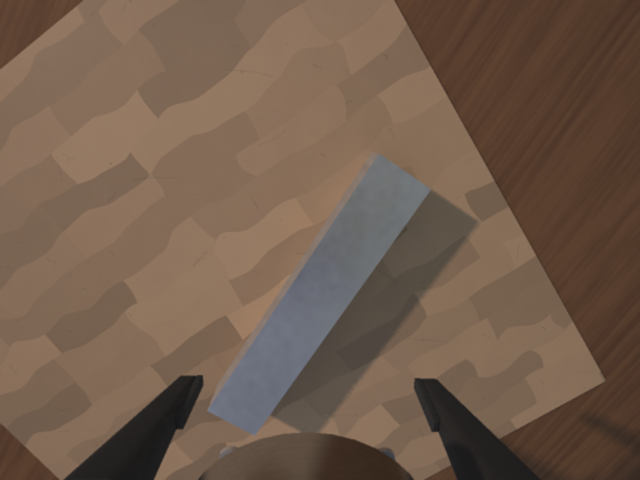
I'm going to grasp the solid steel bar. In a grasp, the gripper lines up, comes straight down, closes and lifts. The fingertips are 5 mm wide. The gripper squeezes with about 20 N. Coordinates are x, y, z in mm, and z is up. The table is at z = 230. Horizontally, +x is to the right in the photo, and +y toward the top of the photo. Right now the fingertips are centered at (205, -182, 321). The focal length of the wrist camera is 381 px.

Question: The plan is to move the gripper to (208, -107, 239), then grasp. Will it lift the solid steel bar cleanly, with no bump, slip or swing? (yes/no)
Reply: no

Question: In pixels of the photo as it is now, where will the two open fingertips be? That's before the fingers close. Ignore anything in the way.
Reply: (240, 169) and (388, 172)

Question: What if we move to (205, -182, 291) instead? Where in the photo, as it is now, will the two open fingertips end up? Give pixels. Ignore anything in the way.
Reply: (222, 340) and (396, 342)

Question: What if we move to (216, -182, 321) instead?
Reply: (231, 379) and (441, 382)

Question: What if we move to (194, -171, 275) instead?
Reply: (206, 305) and (370, 308)

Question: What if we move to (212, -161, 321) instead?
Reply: (219, 331) and (436, 335)

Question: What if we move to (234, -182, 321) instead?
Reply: (280, 379) and (488, 381)

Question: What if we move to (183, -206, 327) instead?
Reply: (145, 446) and (356, 448)

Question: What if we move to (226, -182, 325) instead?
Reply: (256, 385) and (470, 387)
